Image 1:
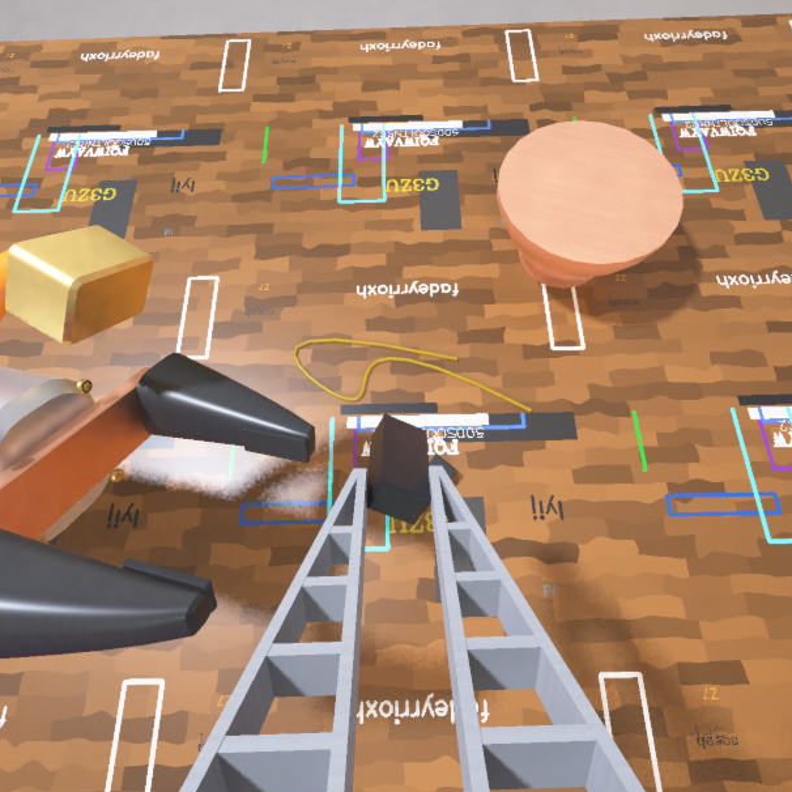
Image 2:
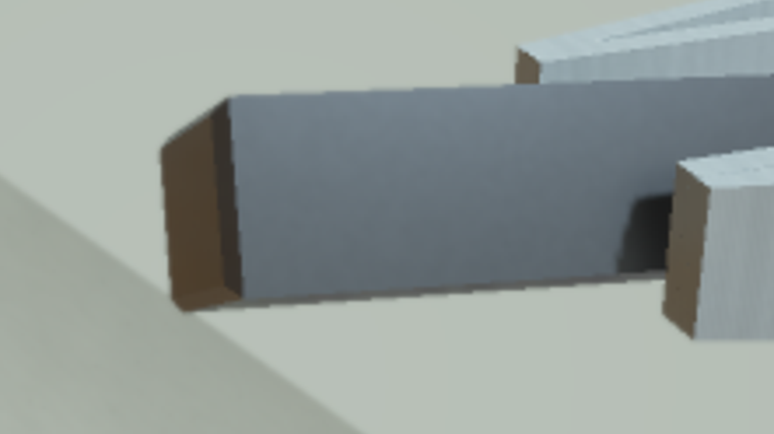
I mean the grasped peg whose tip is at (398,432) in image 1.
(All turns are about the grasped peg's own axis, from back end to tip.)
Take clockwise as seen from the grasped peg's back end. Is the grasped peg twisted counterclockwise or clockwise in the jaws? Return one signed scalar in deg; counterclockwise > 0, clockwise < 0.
-28
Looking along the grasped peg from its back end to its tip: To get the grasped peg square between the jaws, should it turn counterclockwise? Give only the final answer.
Yes
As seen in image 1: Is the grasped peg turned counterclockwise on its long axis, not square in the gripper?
No
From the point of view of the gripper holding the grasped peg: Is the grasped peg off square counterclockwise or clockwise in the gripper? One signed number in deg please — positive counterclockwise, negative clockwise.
-28
